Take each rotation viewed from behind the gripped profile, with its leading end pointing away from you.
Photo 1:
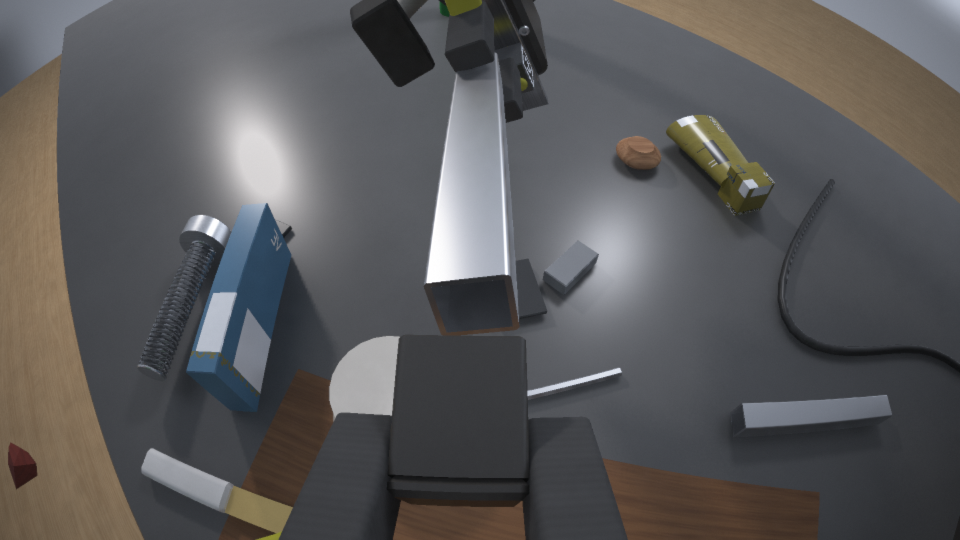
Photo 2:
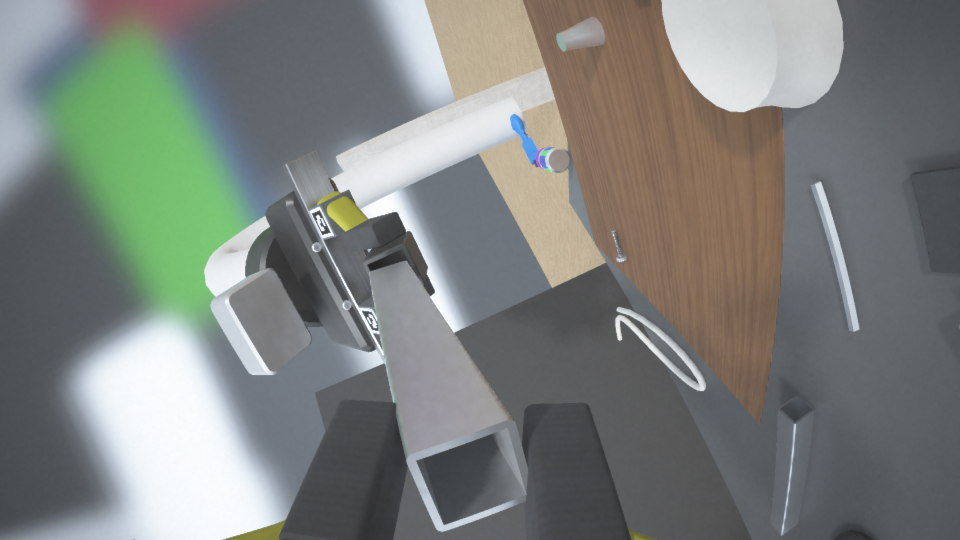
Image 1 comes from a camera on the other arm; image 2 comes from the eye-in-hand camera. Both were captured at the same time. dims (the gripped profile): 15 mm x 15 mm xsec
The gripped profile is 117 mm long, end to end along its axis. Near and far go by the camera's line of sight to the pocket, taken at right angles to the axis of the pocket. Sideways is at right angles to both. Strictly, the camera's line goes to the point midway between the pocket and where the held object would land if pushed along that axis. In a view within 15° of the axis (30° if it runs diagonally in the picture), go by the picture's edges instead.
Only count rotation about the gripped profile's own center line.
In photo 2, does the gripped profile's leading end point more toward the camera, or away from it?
away

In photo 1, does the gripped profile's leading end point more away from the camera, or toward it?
toward

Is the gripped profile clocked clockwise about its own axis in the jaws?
no

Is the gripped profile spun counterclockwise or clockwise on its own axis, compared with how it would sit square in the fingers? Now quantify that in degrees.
15° counterclockwise
